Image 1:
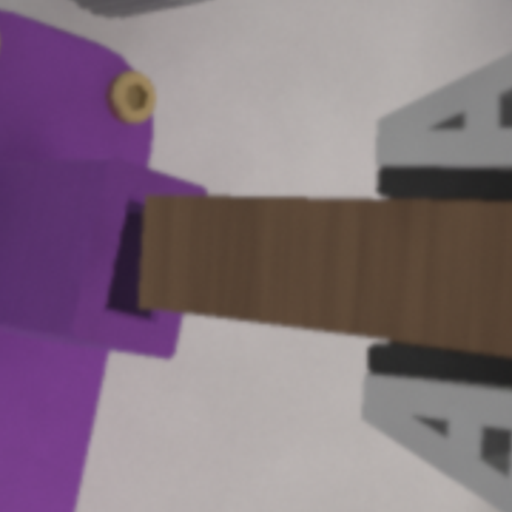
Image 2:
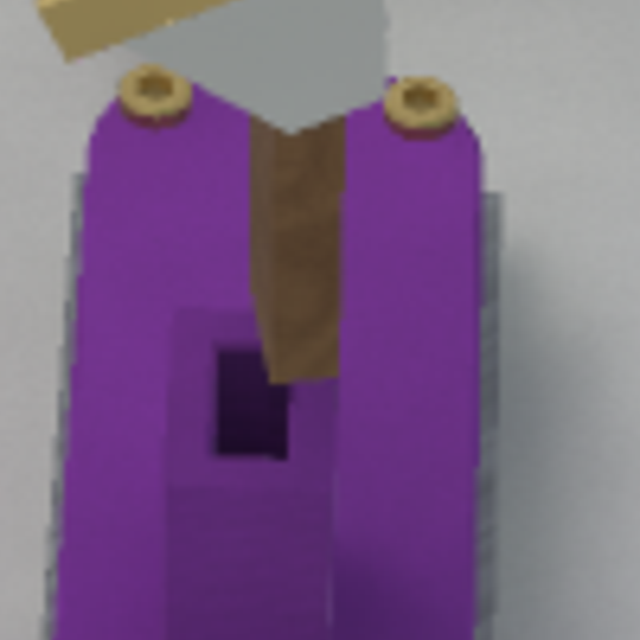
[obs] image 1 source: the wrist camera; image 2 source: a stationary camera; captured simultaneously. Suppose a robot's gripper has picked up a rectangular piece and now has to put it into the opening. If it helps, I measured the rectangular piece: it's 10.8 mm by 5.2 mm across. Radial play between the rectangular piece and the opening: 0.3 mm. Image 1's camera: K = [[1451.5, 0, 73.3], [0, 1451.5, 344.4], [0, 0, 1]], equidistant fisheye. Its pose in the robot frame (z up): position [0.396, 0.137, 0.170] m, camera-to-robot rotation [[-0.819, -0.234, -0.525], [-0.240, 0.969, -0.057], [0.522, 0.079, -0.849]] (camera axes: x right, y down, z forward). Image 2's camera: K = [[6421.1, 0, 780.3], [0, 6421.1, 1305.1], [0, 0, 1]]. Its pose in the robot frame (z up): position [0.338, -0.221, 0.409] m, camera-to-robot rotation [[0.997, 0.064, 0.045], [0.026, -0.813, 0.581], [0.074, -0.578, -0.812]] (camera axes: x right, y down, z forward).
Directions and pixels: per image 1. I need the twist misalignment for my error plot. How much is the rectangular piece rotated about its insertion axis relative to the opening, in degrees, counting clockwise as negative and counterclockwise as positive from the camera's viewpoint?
11°

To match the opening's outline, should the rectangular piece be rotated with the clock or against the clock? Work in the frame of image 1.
with

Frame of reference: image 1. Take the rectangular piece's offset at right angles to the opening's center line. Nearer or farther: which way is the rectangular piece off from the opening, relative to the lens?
Nearer

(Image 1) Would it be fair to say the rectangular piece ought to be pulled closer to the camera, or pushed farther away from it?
pushed
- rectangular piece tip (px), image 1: [162, 252]
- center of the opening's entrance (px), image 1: [142, 260]
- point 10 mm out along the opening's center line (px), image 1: [200, 263]
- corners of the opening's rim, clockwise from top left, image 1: [131, 199], [175, 213], [153, 320], [107, 308]
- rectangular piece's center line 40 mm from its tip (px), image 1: [468, 275]
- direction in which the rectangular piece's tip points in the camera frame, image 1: [-0.52, -0.09, 0.85]
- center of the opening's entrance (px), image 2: [252, 398]
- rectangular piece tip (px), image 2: [293, 332]
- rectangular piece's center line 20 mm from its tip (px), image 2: [296, 136]
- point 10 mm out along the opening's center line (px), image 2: [253, 306]
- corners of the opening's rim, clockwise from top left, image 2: [217, 343], [291, 346], [287, 455], [211, 452]
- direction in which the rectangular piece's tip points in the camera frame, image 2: [-0.07, 0.59, 0.80]
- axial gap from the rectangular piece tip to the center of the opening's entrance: 7.7 mm
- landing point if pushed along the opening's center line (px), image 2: [292, 403]
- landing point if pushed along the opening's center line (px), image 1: [118, 250]

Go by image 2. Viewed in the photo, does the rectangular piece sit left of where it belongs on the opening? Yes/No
No
